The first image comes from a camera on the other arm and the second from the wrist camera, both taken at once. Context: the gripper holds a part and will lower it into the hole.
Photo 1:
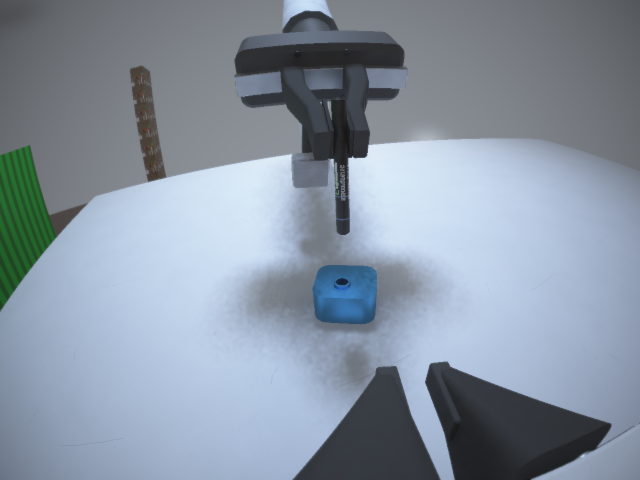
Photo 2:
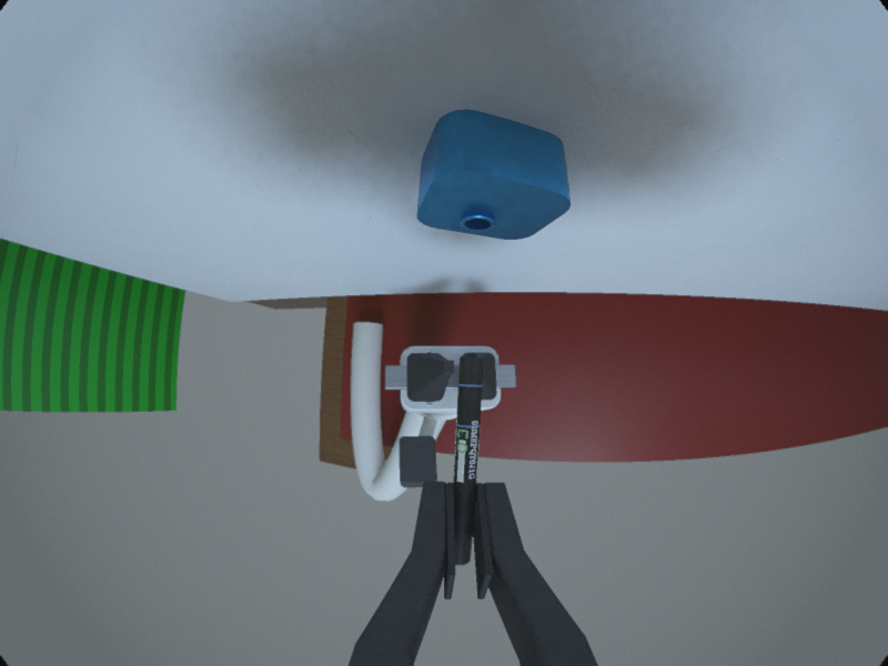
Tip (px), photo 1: (343, 233)
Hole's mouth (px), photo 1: (342, 281)
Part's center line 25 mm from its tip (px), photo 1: (342, 191)
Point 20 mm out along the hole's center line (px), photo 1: (341, 255)
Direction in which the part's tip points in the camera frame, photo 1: [0.05, 0.89, 0.46]
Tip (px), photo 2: (471, 354)
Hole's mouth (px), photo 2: (478, 224)
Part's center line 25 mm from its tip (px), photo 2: (467, 431)
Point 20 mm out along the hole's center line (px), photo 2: (476, 284)
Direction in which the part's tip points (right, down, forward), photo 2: [0.05, -0.99, 0.11]
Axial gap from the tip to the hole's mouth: 41 mm
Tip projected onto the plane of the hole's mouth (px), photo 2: (475, 236)
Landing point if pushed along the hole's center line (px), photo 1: (344, 290)
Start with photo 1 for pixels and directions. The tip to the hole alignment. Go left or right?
Left
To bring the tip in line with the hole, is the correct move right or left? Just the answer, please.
Left
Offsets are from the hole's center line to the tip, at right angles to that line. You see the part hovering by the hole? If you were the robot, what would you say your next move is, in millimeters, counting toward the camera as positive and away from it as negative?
-10 mm
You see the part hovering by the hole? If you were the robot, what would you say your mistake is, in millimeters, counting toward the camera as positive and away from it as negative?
+10 mm
